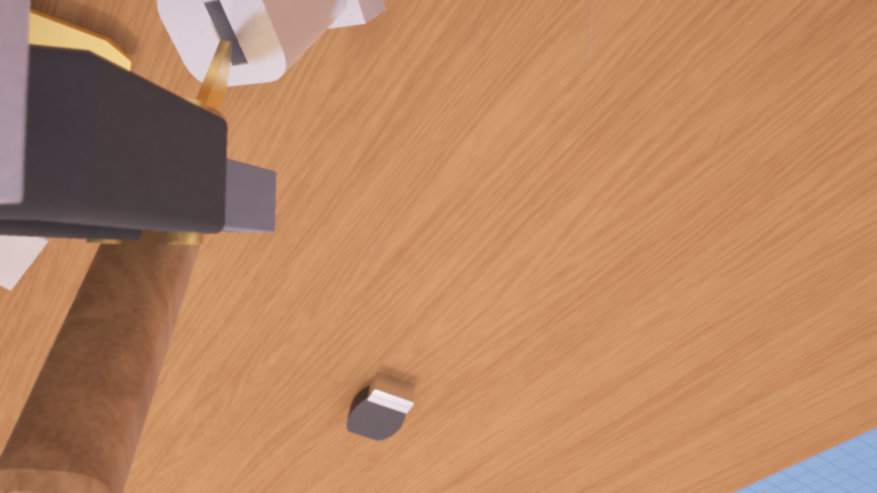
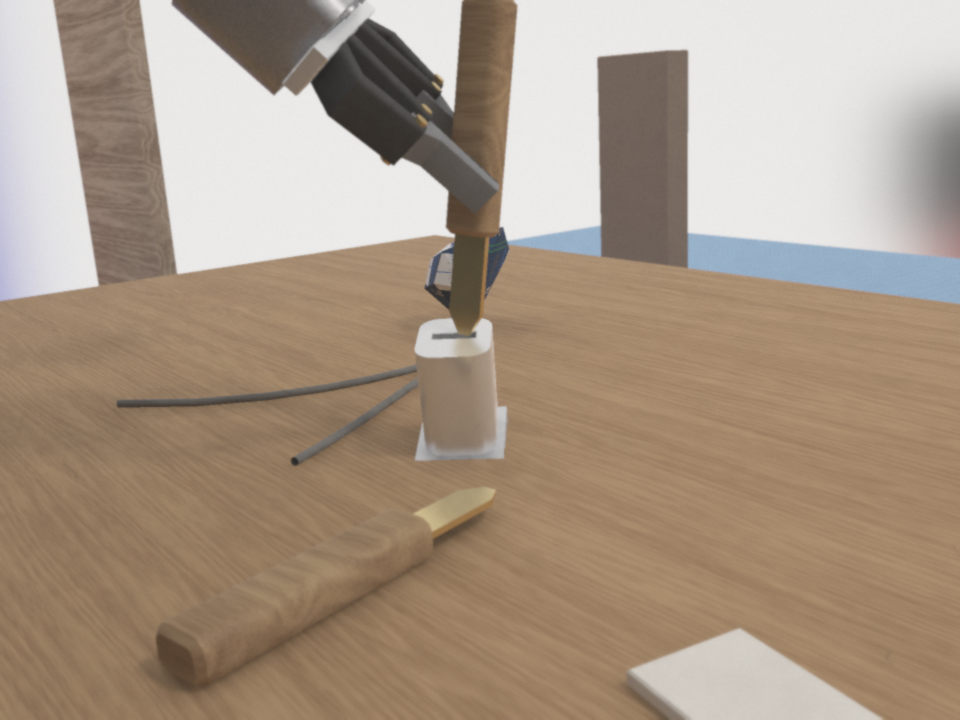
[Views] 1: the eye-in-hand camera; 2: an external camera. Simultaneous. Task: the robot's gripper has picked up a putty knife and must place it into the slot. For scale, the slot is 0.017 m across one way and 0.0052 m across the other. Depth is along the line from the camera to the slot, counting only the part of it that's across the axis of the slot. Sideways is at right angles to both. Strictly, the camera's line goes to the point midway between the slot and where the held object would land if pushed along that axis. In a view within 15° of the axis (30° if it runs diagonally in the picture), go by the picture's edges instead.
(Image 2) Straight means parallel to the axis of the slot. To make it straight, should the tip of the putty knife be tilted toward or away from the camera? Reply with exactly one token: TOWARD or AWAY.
AWAY
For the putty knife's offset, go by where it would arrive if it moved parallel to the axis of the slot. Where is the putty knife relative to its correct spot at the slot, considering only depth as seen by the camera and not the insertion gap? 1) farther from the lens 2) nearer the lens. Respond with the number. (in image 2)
2
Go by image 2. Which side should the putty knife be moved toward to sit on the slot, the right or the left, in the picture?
left
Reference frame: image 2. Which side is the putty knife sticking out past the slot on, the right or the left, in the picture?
right
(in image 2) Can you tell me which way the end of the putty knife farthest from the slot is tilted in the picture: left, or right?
Right
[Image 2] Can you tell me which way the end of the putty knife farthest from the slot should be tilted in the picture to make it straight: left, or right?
Left
